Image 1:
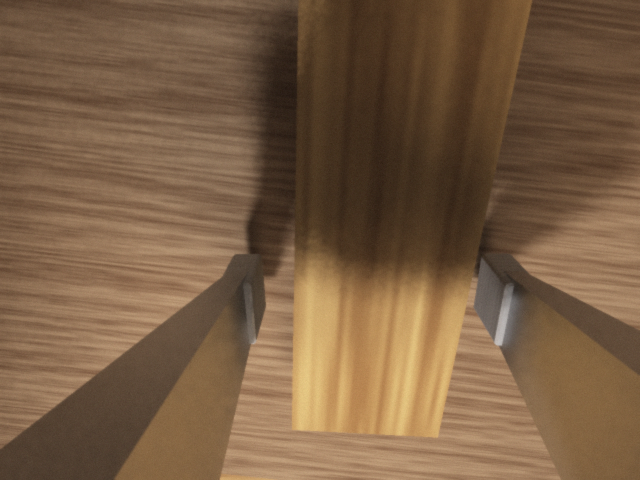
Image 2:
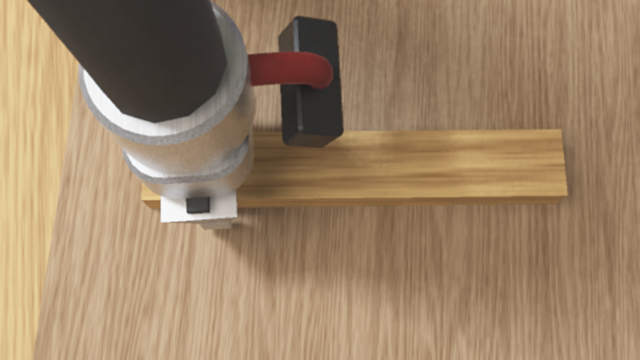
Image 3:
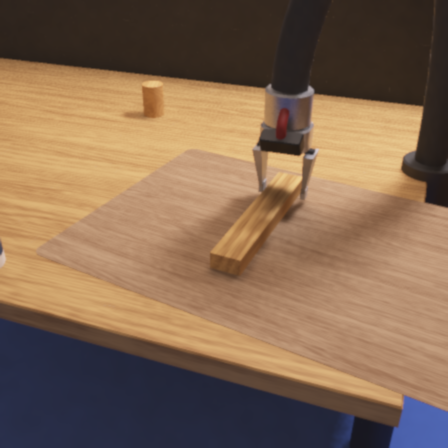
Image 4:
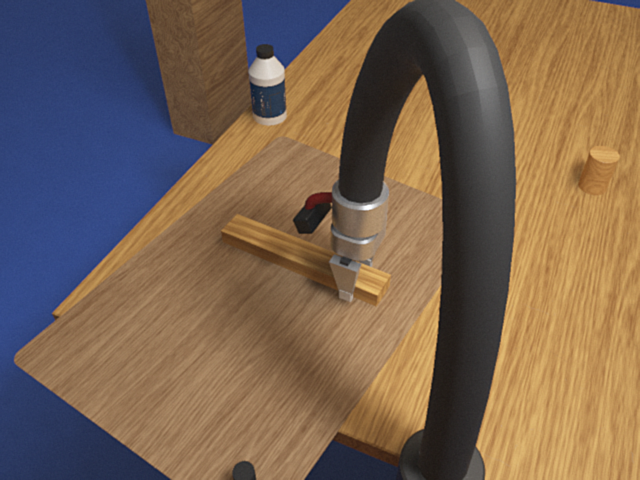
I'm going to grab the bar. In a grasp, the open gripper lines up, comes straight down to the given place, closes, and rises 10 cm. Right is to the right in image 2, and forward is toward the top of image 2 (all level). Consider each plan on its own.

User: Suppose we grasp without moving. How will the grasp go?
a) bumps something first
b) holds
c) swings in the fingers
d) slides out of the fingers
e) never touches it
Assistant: b

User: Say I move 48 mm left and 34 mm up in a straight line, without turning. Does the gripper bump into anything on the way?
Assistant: No

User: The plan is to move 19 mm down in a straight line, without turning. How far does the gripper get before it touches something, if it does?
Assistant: About 10 mm
